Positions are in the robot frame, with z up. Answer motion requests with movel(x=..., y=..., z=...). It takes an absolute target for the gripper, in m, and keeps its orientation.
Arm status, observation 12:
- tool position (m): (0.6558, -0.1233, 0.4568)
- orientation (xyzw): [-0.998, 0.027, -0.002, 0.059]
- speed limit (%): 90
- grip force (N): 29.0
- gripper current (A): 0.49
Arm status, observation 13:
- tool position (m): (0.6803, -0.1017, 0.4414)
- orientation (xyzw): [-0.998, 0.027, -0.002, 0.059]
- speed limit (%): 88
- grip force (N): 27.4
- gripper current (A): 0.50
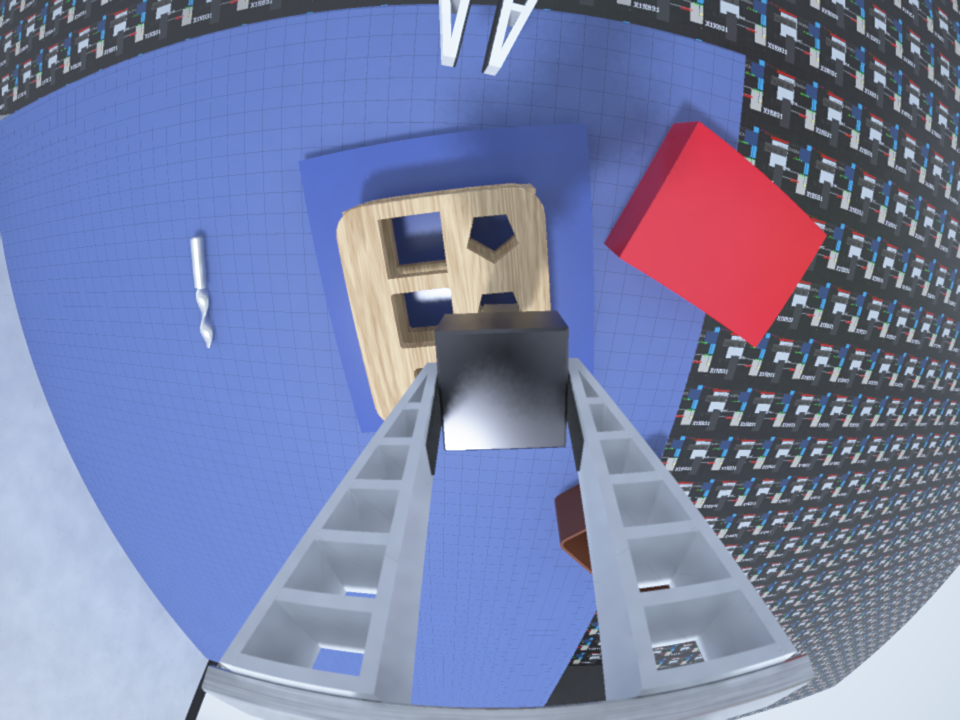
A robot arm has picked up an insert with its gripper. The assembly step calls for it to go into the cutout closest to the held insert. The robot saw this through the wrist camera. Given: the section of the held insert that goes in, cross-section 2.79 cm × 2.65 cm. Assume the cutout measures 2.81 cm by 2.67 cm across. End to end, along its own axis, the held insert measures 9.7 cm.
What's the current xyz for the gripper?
(0.6803, -0.1017, 0.4414)
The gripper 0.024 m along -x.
movel(x=0.6563, y=-0.1017, z=0.4414)
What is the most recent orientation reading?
[-0.998, 0.027, -0.002, 0.059]
